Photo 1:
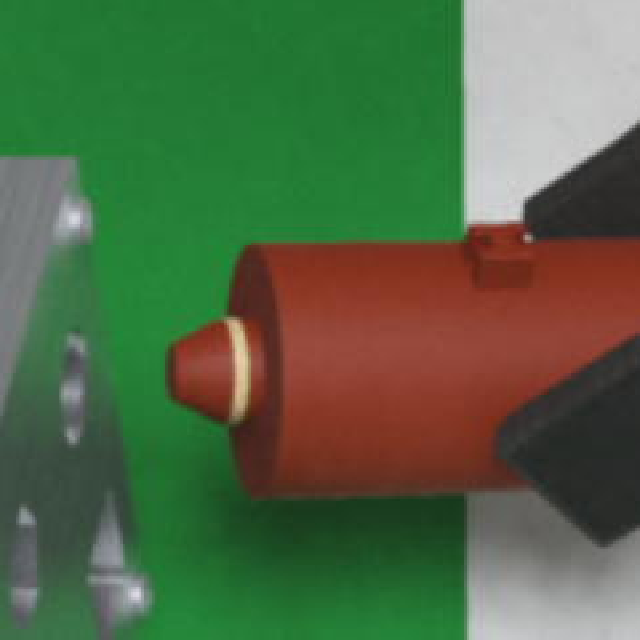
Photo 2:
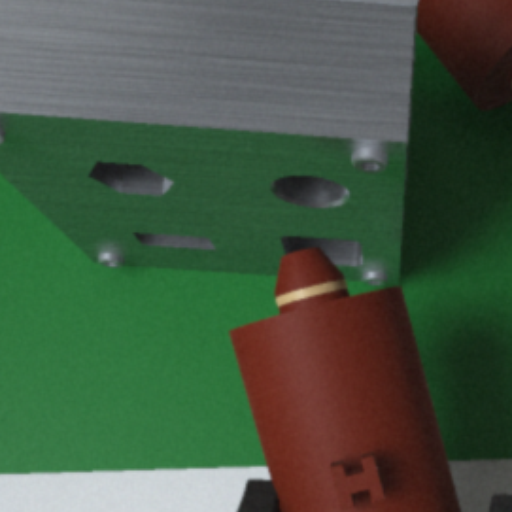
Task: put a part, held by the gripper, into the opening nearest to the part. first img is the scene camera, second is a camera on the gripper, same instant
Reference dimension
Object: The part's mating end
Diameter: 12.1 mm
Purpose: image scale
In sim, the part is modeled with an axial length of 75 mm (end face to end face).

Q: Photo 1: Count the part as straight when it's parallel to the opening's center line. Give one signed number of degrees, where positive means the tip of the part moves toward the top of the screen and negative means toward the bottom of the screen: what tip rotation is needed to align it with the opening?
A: 2

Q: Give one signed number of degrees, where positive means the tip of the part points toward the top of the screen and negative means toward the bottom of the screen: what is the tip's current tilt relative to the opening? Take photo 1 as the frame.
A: -2

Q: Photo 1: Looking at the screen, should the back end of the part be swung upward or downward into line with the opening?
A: downward

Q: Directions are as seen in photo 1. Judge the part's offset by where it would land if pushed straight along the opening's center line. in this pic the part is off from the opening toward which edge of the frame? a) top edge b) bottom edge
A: a

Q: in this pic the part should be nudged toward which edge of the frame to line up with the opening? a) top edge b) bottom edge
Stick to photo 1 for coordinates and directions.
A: b

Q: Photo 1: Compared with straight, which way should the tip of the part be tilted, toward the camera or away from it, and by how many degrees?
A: Away from the camera, 23°

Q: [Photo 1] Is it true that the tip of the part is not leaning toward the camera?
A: No

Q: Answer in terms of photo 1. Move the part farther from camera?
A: Yes

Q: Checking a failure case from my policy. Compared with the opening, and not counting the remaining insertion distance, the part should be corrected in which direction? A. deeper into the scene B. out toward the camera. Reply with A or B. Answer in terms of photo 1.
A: A

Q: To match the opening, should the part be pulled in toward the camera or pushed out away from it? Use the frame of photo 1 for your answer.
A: Pushed out
